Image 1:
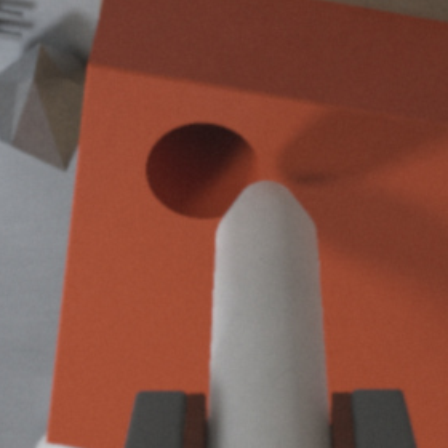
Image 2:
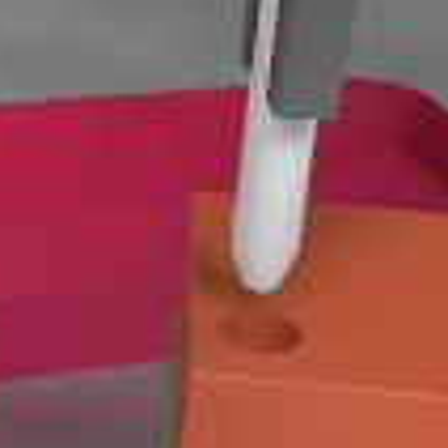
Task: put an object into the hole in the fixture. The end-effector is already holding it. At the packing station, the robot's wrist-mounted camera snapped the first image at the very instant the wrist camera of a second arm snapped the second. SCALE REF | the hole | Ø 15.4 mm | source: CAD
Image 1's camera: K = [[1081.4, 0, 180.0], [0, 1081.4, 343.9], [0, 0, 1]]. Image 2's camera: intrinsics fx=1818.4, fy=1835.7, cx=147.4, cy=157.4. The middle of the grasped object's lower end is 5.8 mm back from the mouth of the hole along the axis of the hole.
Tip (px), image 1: (266, 204)
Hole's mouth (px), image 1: (202, 172)
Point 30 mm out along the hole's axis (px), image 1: (193, 320)
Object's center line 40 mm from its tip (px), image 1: (268, 430)
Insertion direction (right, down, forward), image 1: [0.05, -0.68, 0.73]
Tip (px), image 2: (260, 281)
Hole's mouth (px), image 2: (261, 332)
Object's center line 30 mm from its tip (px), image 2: (279, 135)
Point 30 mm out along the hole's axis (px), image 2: (280, 185)
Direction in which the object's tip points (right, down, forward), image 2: [-0.09, 0.90, 0.42]
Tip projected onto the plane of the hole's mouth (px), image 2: (256, 309)
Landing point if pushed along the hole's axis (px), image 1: (265, 178)
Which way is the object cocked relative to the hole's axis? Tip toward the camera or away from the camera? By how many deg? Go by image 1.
0°
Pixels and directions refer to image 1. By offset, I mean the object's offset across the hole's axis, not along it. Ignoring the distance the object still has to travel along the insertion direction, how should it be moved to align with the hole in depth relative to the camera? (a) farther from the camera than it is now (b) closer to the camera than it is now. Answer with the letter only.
b
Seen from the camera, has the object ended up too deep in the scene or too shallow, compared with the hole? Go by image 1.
Too deep
